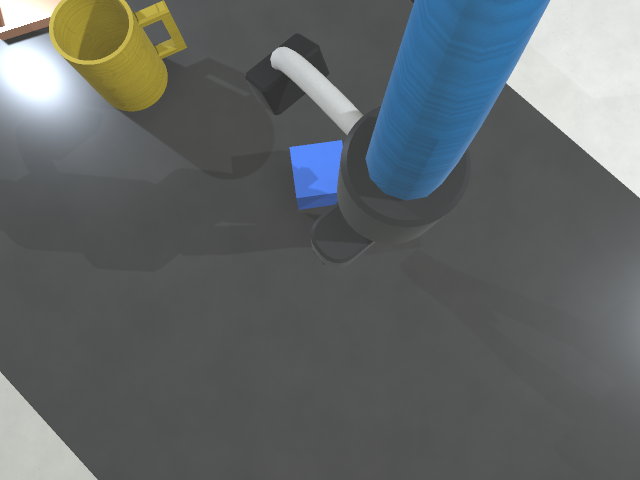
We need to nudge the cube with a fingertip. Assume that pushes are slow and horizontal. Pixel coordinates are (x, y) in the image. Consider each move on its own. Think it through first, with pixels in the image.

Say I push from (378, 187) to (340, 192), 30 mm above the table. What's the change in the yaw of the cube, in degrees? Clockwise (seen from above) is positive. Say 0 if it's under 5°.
Center of mass: (319, 176)
Looking along the push, its line passes 20 mm left of the center of mass.
Pushing on the left turns it clockwise.
Answer: 31

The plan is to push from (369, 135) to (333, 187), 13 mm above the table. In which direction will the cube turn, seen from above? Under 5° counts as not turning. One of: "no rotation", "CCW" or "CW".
Center of mass: (319, 176)
Looking along the push, its line passes 15 mm left of the center of mass.
Pushing on the left turns it clockwise.
Answer: CW

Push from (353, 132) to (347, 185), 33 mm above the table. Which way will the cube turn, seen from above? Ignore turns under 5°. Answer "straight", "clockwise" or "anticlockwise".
Center of mass: (319, 176)
Looking along the push, its line passes 26 mm left of the center of mass.
Pushing on the left turns it clockwise.
Answer: clockwise

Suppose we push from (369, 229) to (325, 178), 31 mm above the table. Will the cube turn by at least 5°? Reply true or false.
Center of mass: (319, 176)
Looking along the push, its line passes 1 mm right of the center of mass.
The fingertip meets that side 32° from head-on, so it slides along it, and the force ends up right of the center of mass.
That turns it counterclockwise.
Answer: true

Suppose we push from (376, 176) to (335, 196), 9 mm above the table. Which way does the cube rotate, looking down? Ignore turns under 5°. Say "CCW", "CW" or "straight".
Center of mass: (319, 176)
Looking along the push, its line passes 20 mm left of the center of mass.
Pushing on the left turns it clockwise.
Answer: CW

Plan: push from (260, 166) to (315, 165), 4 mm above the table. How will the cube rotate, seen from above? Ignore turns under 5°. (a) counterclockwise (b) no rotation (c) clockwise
Center of mass: (319, 176)
Looking along the push, its line passes 16 mm left of the center of mass.
Pushing on the left turns it clockwise.
Answer: c
